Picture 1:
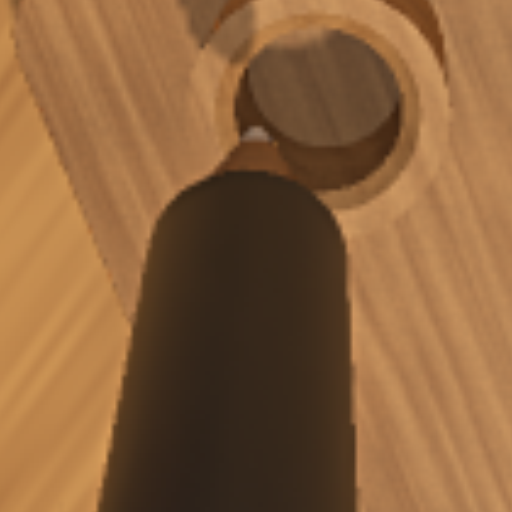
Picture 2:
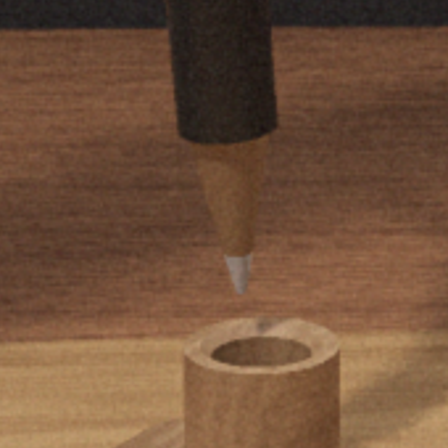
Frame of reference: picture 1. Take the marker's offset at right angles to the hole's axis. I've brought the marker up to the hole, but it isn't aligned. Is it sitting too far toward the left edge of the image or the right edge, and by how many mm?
The left edge, 6 mm

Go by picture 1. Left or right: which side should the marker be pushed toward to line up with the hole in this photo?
right

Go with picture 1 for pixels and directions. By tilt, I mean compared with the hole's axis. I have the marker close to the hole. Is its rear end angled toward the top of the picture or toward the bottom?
Bottom

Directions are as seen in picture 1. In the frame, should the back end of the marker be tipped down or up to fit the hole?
up

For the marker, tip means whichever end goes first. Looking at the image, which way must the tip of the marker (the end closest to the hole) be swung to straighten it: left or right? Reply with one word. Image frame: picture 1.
right
